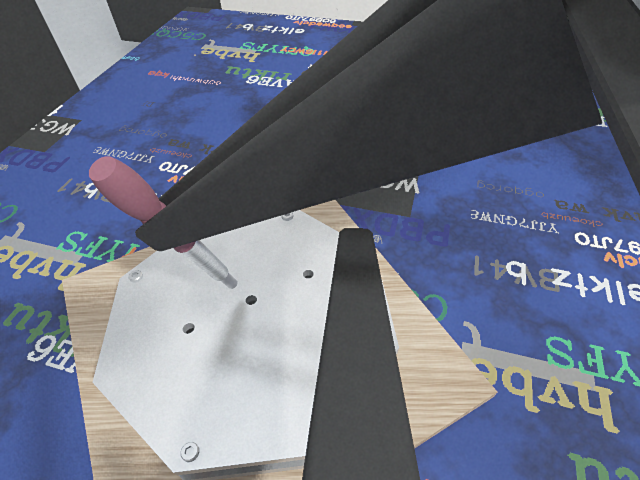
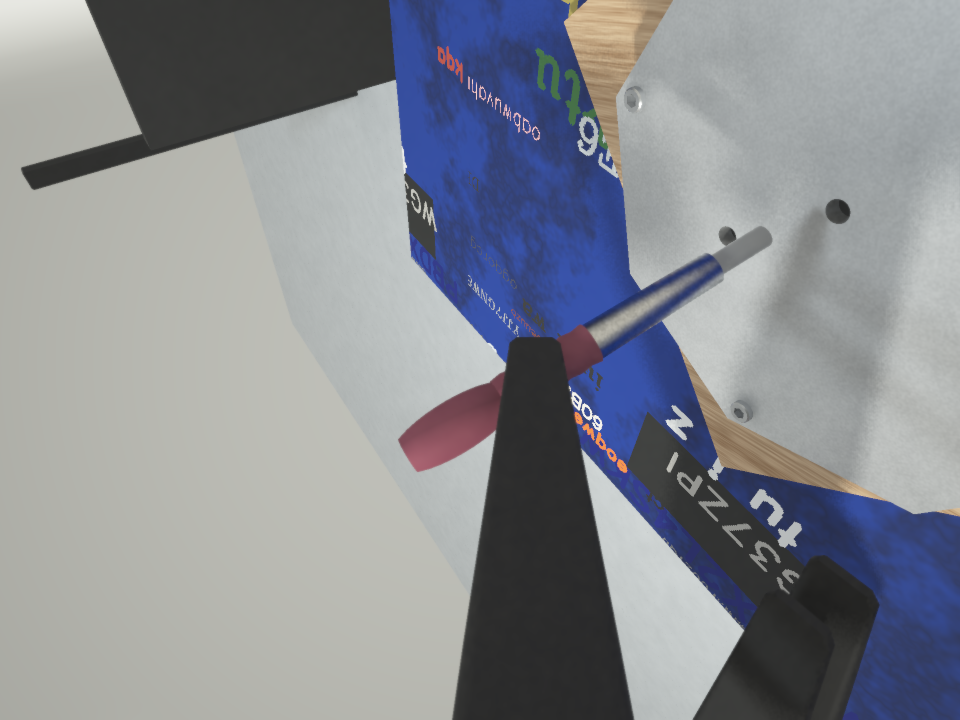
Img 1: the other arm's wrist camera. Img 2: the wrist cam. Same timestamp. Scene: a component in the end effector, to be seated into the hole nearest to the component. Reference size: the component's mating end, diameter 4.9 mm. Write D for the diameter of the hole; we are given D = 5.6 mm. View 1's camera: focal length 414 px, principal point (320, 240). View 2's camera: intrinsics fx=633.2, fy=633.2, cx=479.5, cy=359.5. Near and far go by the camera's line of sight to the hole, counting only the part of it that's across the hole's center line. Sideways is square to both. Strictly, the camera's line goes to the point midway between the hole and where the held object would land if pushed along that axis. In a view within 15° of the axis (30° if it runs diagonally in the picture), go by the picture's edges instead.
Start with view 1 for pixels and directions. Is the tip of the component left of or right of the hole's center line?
left
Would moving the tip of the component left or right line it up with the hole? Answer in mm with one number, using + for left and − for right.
-6.1
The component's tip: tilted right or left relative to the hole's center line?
right
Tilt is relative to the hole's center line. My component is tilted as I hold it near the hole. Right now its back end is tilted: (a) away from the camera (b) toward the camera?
b
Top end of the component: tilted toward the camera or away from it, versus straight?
Toward
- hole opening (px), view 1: (251, 300)
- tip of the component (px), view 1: (232, 283)
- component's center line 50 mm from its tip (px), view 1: (177, 234)
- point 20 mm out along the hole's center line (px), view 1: (244, 275)
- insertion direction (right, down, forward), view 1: [0.03, 0.66, 0.75]
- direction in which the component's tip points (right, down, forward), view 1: [0.20, 0.44, 0.88]
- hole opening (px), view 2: (837, 211)
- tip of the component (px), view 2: (764, 235)
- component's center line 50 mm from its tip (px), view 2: (570, 355)
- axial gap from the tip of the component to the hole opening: 16.0 mm
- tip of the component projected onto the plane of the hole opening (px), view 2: (811, 211)
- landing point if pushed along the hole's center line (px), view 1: (238, 303)
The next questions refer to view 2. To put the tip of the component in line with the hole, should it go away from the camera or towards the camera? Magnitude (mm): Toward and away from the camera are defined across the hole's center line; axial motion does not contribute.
towards, 5.4 mm
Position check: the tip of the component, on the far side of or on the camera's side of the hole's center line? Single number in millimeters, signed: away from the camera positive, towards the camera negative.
5.4
